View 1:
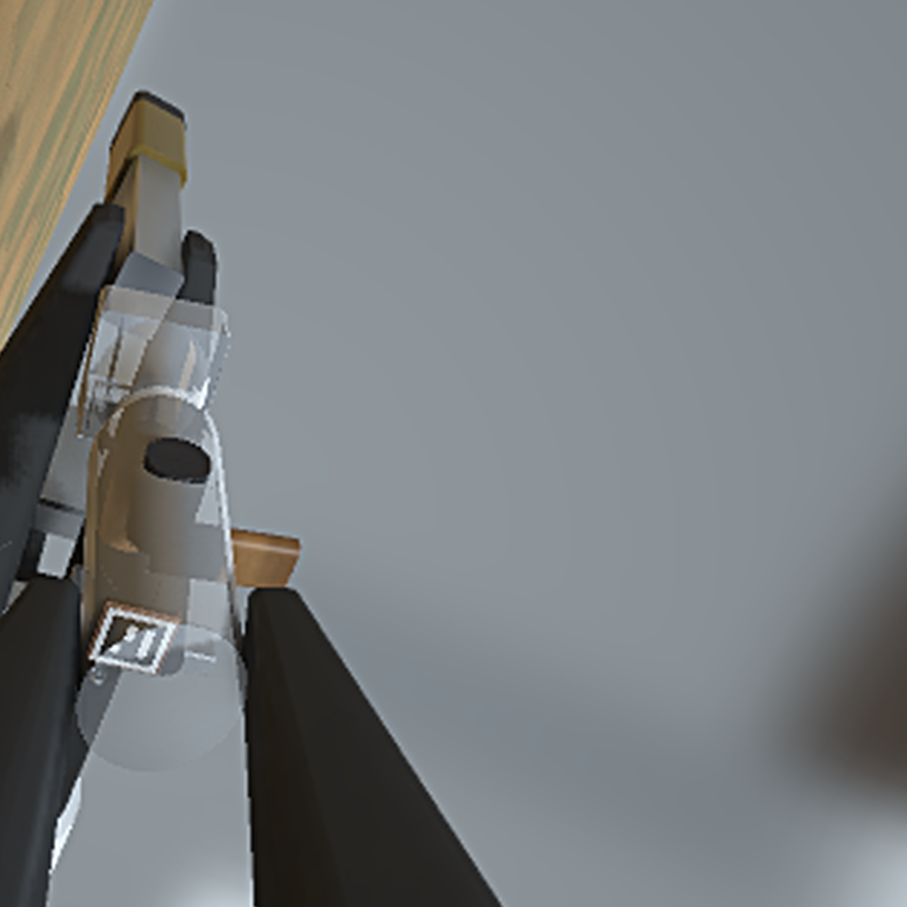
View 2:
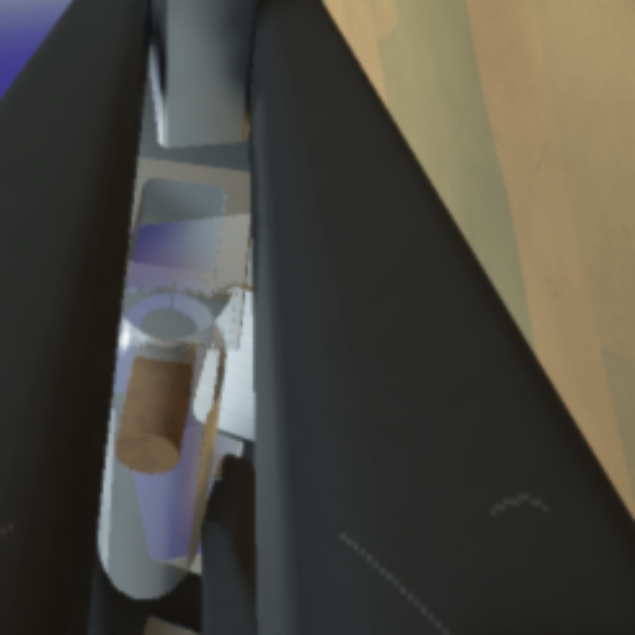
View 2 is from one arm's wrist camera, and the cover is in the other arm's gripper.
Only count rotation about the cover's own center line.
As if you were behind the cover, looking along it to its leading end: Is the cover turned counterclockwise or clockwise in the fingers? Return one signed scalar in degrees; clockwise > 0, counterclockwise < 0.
12
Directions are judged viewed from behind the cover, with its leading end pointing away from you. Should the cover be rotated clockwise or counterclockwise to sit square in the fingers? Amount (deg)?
Counterclockwise, 12°
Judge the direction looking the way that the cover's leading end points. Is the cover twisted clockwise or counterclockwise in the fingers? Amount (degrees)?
Clockwise, 12°
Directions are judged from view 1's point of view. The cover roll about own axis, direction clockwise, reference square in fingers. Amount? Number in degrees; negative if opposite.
12
